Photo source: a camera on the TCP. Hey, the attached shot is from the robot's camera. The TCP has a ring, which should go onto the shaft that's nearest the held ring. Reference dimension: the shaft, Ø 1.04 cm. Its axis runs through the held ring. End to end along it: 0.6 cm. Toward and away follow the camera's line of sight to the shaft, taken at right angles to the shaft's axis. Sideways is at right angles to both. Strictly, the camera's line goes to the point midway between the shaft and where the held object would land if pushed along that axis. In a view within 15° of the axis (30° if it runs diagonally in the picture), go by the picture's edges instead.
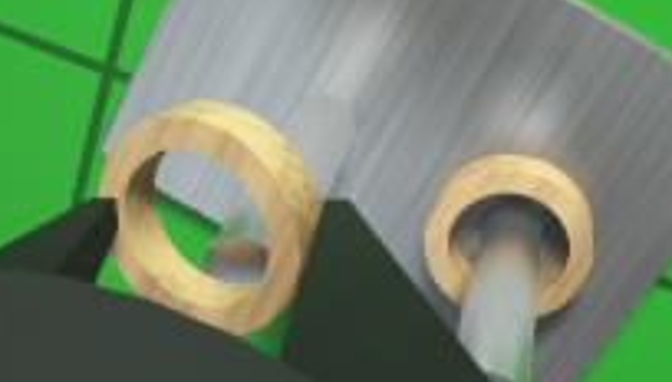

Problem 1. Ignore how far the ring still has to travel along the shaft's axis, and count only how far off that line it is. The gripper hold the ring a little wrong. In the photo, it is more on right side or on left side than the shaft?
Left side

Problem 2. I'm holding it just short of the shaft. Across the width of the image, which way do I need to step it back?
To the right.

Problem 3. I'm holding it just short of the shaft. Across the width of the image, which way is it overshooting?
To the left.

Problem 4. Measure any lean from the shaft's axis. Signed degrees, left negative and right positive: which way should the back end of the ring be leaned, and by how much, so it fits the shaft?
+14°

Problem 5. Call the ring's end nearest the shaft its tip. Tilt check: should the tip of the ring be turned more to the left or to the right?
left

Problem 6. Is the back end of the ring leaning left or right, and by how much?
Left, 14°

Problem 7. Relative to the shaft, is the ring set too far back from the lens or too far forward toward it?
Too far forward toward the lens, 9 mm.

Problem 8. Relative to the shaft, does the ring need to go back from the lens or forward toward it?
Back from the lens, 9 mm.

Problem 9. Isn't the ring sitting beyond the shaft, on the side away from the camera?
No
